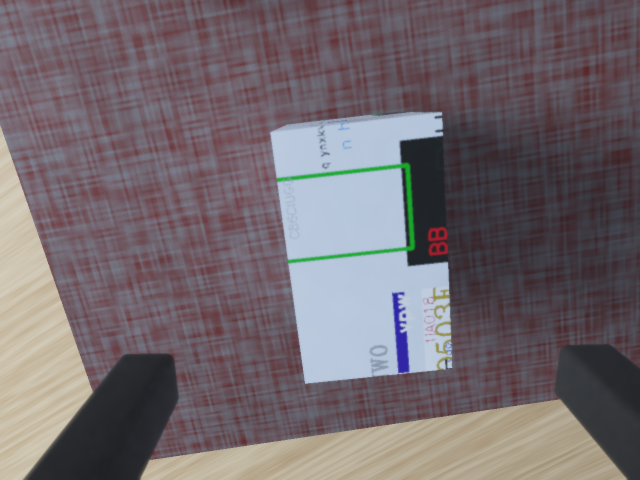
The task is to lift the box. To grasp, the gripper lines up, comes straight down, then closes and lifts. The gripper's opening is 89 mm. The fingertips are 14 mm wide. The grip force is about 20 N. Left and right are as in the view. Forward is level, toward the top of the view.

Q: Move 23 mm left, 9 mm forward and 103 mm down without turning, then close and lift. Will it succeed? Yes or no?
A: No
